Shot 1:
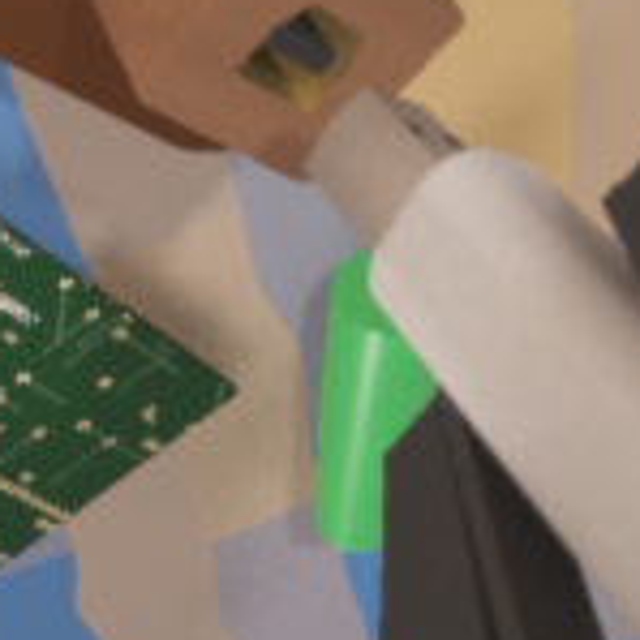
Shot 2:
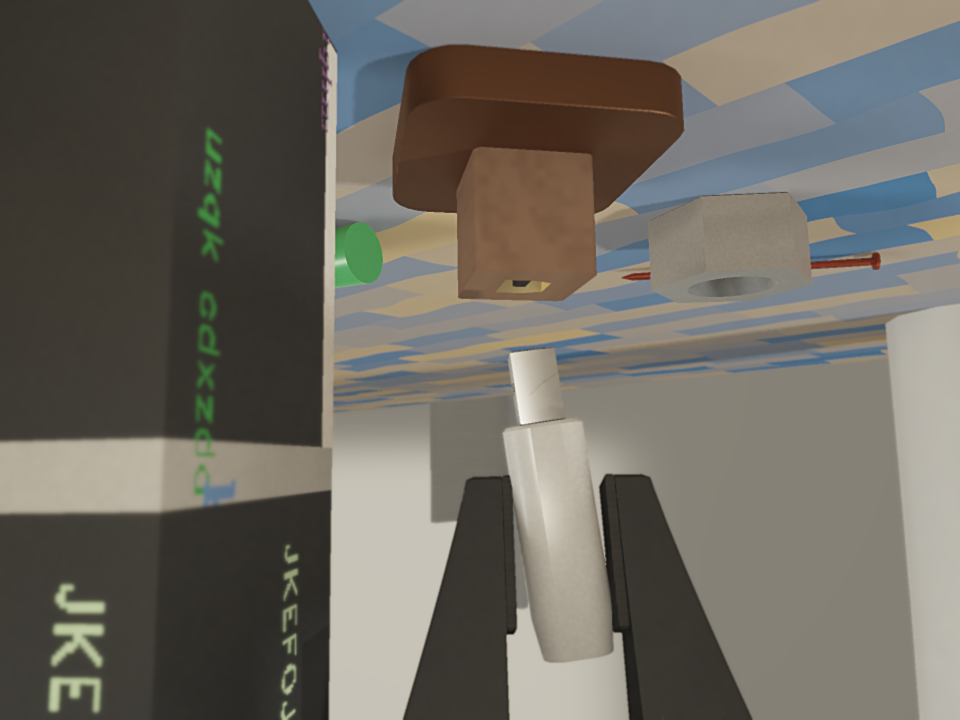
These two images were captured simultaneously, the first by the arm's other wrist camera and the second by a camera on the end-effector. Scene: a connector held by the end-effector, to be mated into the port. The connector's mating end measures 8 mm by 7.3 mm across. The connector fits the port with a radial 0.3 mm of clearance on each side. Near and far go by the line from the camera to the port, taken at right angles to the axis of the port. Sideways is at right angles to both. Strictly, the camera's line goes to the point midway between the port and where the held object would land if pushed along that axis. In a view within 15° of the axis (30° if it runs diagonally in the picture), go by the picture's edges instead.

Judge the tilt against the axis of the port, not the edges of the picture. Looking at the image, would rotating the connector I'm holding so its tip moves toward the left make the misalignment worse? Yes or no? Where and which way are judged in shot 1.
Yes
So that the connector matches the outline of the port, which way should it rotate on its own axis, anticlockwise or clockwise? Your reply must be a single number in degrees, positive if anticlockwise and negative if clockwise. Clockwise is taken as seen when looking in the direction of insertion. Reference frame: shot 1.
-10
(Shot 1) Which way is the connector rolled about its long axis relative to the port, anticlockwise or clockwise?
anticlockwise
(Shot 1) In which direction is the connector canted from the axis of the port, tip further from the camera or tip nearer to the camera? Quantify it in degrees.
further, 4 deg
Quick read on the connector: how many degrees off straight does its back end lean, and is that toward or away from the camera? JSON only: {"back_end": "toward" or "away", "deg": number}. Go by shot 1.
{"back_end": "toward", "deg": 4}
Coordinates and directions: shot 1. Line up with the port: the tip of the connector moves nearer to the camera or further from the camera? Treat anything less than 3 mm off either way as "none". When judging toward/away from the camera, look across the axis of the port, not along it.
none
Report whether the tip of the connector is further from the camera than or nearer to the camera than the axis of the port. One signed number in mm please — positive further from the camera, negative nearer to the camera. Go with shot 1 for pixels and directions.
-0.6
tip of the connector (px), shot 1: (368, 136)
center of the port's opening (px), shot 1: (305, 56)
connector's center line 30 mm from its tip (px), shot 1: (613, 410)
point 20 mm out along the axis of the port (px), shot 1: (413, 226)
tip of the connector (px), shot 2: (530, 352)
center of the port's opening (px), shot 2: (523, 287)
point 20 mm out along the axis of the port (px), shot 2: (526, 405)
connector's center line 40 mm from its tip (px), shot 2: (569, 598)
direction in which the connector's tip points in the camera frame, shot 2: [-0.14, -0.98, 0.14]
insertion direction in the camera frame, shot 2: [-0.02, -0.99, 0.14]
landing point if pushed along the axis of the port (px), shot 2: (528, 286)
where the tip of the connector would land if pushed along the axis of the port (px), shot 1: (310, 47)
